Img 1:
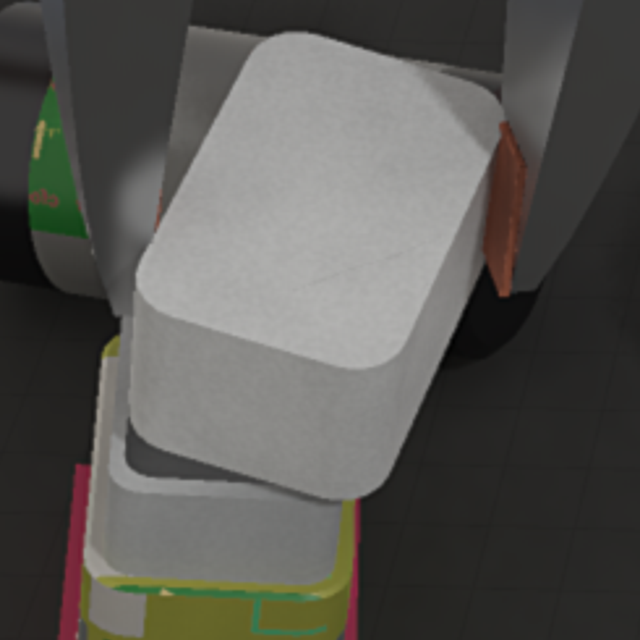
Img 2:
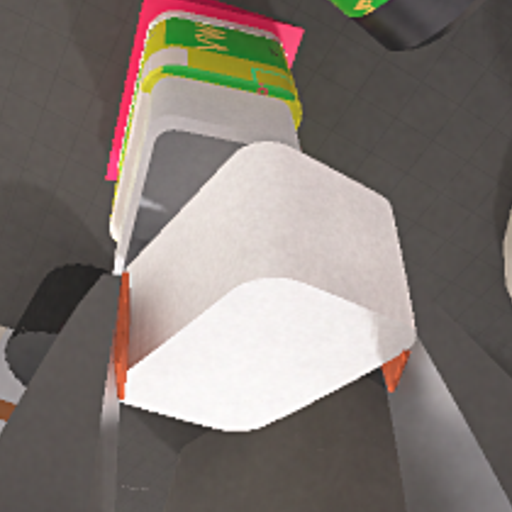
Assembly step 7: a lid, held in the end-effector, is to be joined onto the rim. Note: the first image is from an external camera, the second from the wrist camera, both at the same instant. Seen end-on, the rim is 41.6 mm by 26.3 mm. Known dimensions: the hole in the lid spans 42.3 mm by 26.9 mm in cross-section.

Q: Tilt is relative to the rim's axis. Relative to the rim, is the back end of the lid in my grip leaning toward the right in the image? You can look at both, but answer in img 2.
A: No
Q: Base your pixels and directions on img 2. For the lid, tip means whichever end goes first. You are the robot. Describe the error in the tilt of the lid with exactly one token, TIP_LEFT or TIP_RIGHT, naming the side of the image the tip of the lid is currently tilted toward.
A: TIP_RIGHT
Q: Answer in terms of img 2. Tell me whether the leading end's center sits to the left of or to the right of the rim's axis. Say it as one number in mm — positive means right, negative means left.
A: 8.6
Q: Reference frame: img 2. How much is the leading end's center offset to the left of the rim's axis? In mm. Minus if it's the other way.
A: -8.6
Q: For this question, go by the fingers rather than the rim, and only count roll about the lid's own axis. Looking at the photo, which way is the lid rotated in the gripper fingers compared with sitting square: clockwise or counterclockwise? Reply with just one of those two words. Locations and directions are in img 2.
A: clockwise
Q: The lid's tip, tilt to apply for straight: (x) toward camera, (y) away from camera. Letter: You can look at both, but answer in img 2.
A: y
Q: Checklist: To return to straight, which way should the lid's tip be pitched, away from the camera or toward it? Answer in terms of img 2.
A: The tip should be pitched 8° away from the camera.
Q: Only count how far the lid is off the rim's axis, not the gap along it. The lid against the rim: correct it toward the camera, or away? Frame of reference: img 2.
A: toward the camera
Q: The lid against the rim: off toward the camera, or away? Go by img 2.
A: away
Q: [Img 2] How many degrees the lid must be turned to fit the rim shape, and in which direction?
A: 18° counterclockwise
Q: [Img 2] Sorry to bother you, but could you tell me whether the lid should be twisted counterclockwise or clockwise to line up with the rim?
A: Counterclockwise
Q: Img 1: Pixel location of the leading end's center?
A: (312, 329)
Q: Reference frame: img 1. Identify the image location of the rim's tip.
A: (233, 373)
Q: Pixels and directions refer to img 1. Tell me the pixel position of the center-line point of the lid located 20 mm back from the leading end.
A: (323, 217)
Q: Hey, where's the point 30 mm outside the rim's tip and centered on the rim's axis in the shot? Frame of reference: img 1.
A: (252, 175)
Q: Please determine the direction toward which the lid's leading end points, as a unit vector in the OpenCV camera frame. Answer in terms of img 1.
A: [-0.22, 0.67, 0.71]
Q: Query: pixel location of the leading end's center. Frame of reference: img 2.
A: (250, 248)
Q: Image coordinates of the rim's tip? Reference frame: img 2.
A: (200, 222)
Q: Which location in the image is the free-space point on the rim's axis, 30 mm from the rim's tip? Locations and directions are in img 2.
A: (202, 359)
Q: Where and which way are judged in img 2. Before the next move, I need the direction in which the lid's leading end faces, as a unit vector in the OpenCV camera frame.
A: [0.07, -0.71, 0.70]
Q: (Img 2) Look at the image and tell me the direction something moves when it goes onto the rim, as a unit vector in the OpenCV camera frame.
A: [0.03, -0.60, 0.80]
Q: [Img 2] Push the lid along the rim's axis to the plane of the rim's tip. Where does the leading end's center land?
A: (248, 224)
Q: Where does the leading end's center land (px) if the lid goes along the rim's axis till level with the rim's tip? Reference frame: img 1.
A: (308, 369)
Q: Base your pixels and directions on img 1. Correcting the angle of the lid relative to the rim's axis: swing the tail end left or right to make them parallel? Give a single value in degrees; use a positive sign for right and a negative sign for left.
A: 0
